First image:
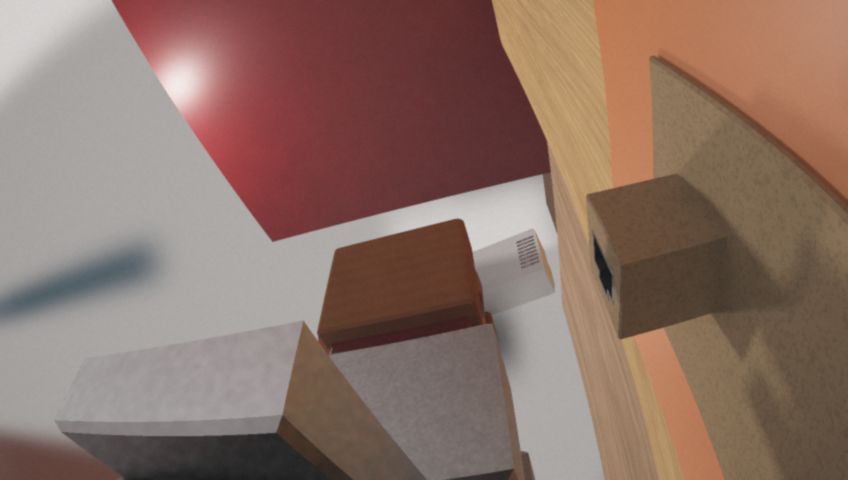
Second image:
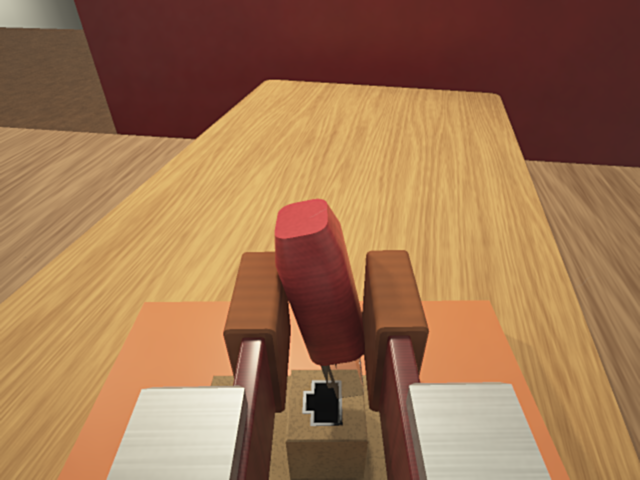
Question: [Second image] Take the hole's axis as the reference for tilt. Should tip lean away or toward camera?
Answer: away
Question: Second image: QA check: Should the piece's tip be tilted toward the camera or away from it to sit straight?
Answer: The tip should be tilted 2° away from the camera.
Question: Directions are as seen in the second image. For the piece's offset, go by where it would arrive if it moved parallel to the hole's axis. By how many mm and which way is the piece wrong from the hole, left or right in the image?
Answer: 5.8 mm right
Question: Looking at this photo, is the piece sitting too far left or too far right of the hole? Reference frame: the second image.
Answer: It's sitting too far right.
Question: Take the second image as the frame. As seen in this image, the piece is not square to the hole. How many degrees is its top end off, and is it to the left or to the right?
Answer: 13 degrees, to the left
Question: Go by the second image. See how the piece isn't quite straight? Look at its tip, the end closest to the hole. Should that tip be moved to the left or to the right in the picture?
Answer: Left
